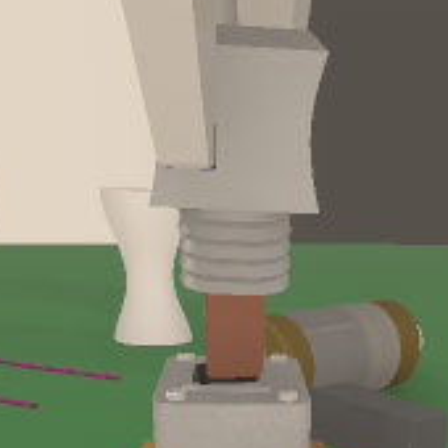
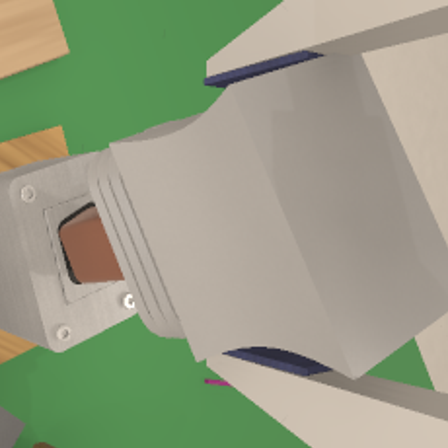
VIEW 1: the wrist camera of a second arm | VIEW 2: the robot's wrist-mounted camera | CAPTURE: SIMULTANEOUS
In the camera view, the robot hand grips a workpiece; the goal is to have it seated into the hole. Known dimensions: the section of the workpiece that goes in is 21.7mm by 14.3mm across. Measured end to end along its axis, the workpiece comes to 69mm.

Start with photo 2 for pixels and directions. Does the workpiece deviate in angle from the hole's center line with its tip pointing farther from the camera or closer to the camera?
Farther
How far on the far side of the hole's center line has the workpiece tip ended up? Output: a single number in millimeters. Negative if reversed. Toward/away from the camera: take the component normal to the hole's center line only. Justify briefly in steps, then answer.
Photo 2: tip at x=86, y=249, hole at x=85, y=246
Photo 1: tip at x=235, y=361, hole at x=226, y=373
Let g be the gap along the axis, d the offset away from photo 2's camera, and s the offset downward in photo 2
s ≈ 0.9 mm
In photo 2 it looks 0.2 mm out along the axis: 0.66 g + 0.75 d = 0.2
In photo 1 it looks 2.9 mm out along the axis: 0.98 g + 0.09 d + 0.2 s = 2.9
Solving: g = 3.0 mm, d = -2.4 mm
Answer: -2.4
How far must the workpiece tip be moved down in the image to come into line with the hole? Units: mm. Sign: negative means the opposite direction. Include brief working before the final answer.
Tip at x=86, y=249, hole at x=85, y=246
Gap along the axis ≈ 3.0 mm
Pushed straight in, it lands at x=79, y=248
Its miss has a component of 2.9 px down in the image
Scale that way ≈ 3.37 px/mm
Offset = 2.9 / 3.37 = 0.9 mm
Answer: -0.9
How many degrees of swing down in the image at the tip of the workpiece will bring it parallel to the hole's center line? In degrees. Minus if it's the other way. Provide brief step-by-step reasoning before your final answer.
Tip at x=86, y=249
50 mm back along its center line: x=244, y=218
If it were straight, that would be at x=261, y=266
The difference has a component of 46.2 px up in the image
At about 5.09 px/mm, that's 46.2 / 5.09 = 9.1 mm
Its rear end leans asin(9.1 / 50) = 10° that way, so its tip points down in the image
Answer: -10
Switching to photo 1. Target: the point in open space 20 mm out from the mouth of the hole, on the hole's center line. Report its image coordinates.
x=224, y=291
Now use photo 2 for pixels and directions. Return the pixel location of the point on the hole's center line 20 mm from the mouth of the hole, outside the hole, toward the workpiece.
x=138, y=250
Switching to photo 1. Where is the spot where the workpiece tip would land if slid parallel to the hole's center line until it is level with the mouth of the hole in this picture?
x=235, y=373
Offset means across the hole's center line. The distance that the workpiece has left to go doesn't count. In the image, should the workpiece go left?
Yes
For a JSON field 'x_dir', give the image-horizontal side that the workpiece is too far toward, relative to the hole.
right
